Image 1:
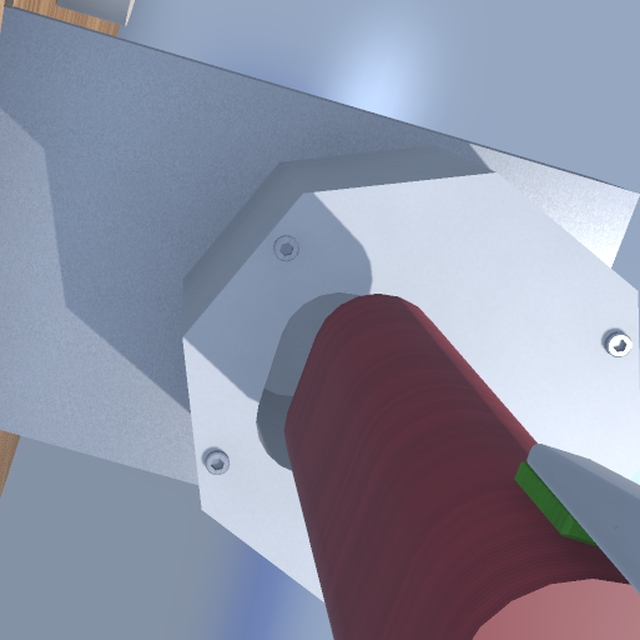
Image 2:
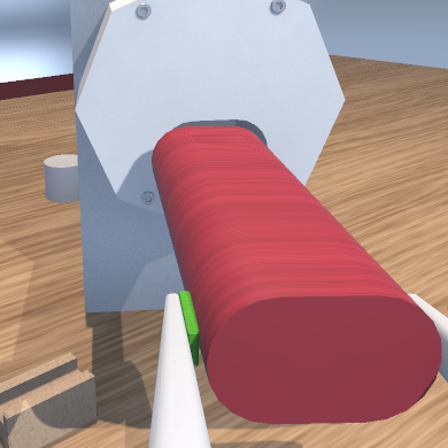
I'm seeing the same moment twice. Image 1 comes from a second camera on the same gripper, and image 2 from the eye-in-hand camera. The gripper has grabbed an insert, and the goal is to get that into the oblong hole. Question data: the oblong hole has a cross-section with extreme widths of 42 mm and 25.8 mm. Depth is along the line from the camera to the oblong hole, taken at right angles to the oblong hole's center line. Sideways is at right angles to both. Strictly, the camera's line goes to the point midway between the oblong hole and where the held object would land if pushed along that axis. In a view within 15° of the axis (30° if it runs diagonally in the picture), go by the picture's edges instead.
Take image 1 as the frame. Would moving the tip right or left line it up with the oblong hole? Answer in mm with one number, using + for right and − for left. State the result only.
-5.8
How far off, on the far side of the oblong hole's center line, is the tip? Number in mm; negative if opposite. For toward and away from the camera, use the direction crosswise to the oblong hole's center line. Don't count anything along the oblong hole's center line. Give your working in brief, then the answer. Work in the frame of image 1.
Image 1: tip at (361, 393), oblong hole at (327, 385)
Image 2: tip at (208, 160), oblong hole at (214, 152)
Let g be the gap along the axis, d the offset away from image 1's camera, and s the offset to the right in image 1
s ≈ 5.8 mm
In image 1 it looks 3.8 mm out along the axis: 0.34 g + 0.94 d - 0.03 s = 3.8
In image 2 it looks 1.3 mm out along the axis: 0.35 g - 0.17 d - 0.92 s = 1.3
Solving: g = 17.9 mm, d = -2.2 mm
Answer: -2.2
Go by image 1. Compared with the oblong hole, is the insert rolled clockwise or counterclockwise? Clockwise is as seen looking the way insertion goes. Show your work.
Across its tip, its midline runs from (326, 484) to (398, 298)
Matched to the oblong hole, that would run from (329, 485) to (395, 297)
So it's rolled about 2° clockwise
Answer: Clockwise
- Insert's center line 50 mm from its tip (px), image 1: (414, 499)
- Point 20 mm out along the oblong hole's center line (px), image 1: (340, 418)
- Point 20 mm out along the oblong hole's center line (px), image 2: (225, 169)
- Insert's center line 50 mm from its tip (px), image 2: (241, 216)
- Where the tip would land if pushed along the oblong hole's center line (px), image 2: (200, 145)
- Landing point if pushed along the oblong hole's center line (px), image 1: (348, 366)
